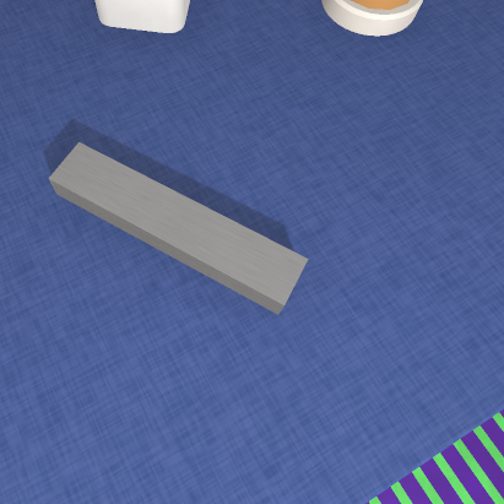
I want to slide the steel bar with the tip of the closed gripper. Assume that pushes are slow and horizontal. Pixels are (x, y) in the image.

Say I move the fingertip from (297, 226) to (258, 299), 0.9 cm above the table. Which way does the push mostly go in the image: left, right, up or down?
down

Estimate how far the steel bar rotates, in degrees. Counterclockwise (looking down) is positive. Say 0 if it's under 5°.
-20
